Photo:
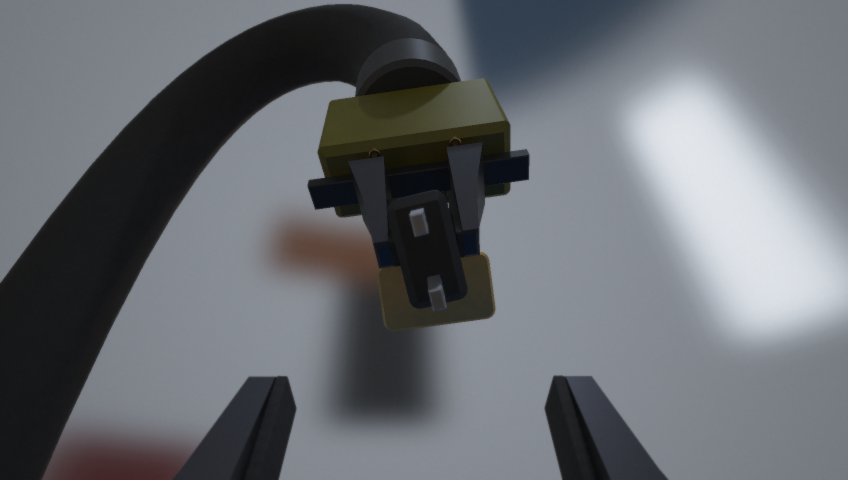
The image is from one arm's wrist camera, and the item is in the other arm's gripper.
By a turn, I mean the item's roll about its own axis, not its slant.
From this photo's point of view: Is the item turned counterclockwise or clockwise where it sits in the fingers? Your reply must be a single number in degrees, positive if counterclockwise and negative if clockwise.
6
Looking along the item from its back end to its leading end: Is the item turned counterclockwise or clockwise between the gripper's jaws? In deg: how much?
clockwise, 6°
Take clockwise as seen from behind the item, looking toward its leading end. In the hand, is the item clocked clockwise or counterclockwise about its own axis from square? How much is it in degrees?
clockwise, 6°
